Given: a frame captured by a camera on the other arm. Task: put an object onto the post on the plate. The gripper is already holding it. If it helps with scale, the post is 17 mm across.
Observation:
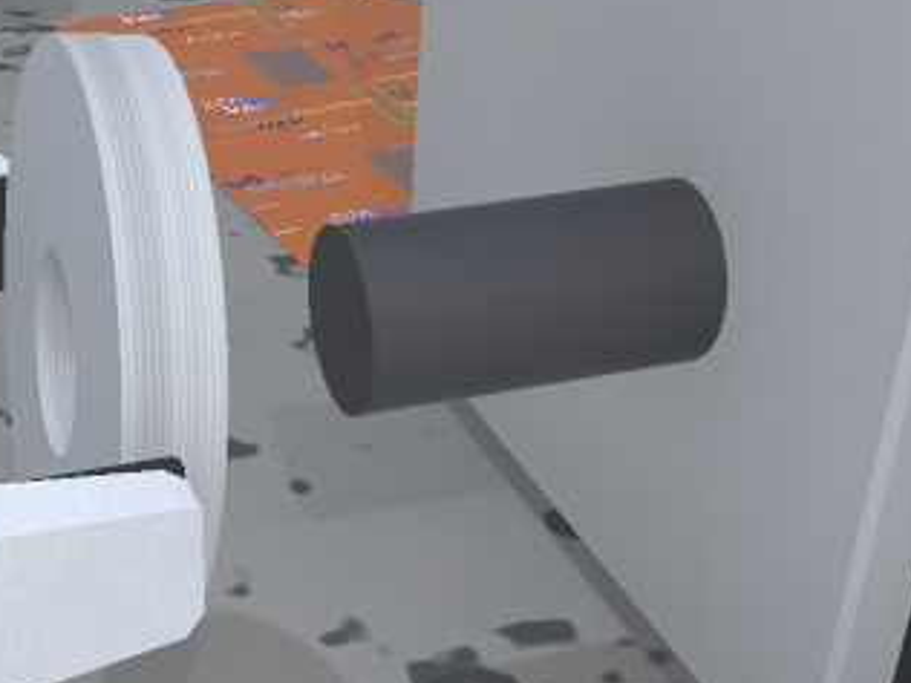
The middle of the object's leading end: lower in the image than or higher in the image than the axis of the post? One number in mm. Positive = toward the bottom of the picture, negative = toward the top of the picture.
-0.1

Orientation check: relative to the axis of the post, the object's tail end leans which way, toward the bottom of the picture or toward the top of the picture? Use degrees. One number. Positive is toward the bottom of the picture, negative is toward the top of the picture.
-7

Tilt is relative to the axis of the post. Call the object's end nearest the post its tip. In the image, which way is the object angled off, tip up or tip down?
Tip down
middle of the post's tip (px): (339, 321)
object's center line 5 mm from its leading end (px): (90, 351)
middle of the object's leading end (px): (147, 349)

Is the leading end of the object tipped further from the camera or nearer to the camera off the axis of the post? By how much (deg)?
further, 1°

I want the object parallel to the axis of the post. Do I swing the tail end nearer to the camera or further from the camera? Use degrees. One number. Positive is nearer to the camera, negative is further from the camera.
-1
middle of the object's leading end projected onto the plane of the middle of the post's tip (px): (338, 321)
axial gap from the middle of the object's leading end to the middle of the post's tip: 17.5 mm
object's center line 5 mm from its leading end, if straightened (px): (90, 358)
